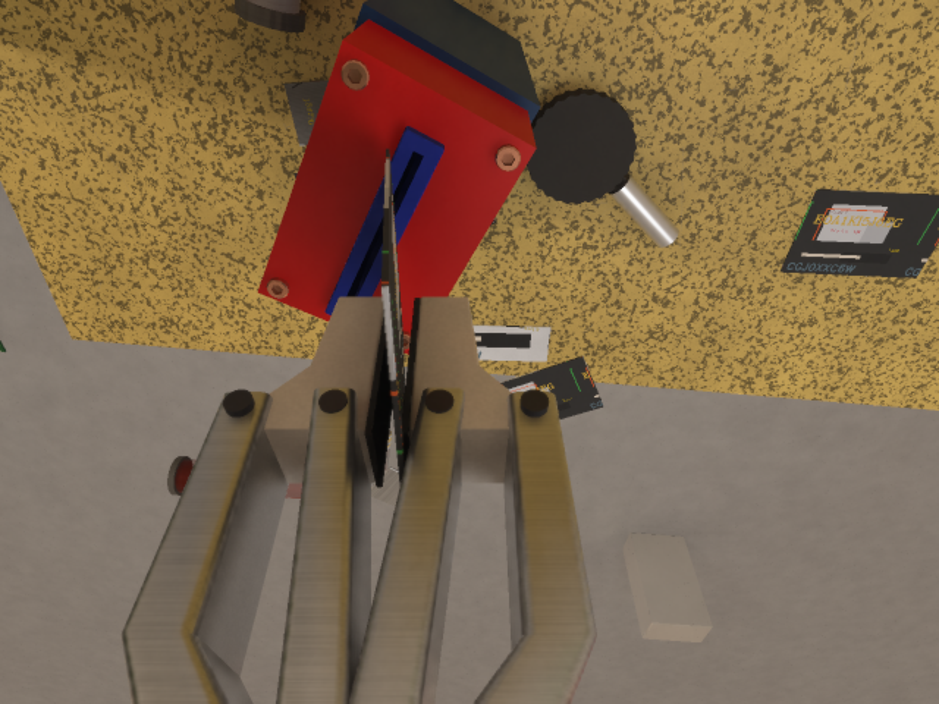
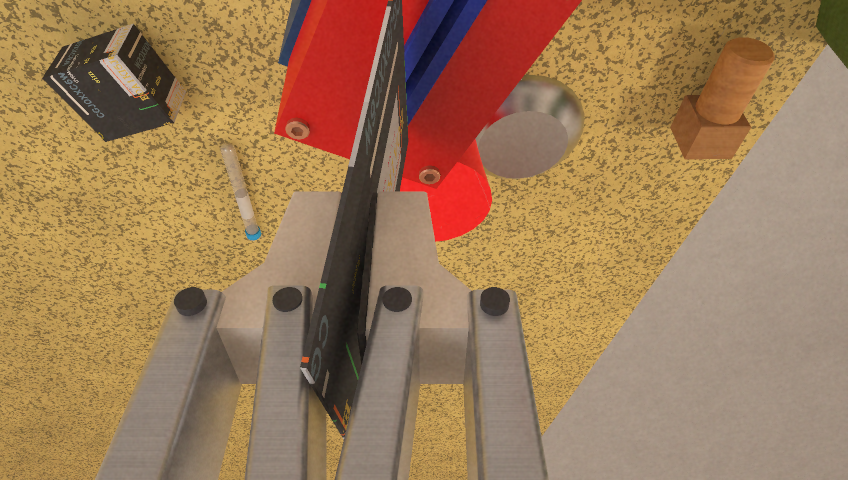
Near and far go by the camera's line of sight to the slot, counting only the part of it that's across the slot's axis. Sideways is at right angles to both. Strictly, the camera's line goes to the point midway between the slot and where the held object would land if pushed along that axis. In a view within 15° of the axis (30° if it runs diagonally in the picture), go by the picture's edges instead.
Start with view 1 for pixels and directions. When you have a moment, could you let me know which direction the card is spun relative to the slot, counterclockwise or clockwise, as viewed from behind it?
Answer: Counterclockwise
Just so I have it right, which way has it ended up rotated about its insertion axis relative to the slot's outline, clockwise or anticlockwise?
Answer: Anticlockwise
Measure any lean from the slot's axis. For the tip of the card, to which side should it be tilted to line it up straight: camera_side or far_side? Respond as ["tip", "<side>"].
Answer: ["tip", "camera_side"]
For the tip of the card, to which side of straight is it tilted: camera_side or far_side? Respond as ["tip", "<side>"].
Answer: ["tip", "far_side"]
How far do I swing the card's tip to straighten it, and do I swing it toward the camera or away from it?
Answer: 9°, toward the camera
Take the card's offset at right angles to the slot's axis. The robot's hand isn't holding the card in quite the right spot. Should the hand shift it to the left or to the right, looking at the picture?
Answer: It should shift it to the left.
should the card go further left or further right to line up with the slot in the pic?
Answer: further left
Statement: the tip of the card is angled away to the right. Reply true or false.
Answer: false
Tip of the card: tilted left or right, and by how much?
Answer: Left by 5°
